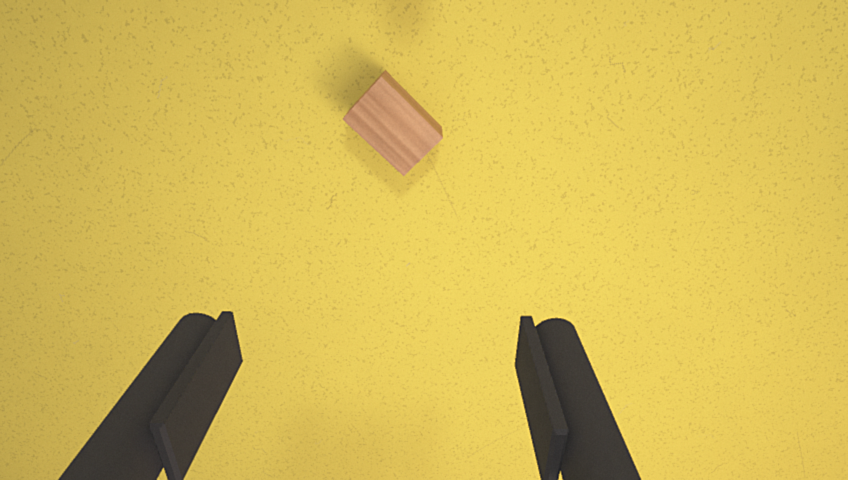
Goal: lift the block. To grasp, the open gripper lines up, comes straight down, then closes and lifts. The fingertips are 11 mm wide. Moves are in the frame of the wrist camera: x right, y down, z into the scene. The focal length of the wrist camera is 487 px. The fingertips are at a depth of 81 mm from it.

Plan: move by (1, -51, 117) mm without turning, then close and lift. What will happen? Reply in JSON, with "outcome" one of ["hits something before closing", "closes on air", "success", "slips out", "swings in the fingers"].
{"outcome": "slips out"}

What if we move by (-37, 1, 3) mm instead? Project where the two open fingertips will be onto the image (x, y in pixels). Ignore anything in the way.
(27, 337) and (295, 341)

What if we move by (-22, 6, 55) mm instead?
(236, 317) and (401, 320)

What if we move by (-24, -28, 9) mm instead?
(126, 174) and (375, 177)

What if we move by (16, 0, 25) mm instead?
(355, 313) and (567, 316)
